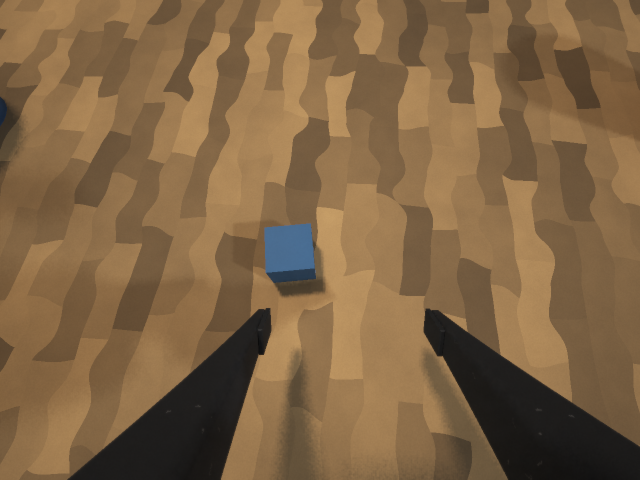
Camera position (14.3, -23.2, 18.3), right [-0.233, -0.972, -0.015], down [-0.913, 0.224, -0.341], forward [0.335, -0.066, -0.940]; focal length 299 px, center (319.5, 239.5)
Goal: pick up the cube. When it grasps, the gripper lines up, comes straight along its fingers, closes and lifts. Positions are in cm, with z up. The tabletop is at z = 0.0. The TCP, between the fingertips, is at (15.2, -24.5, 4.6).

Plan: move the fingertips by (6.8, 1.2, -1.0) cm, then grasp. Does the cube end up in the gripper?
No.
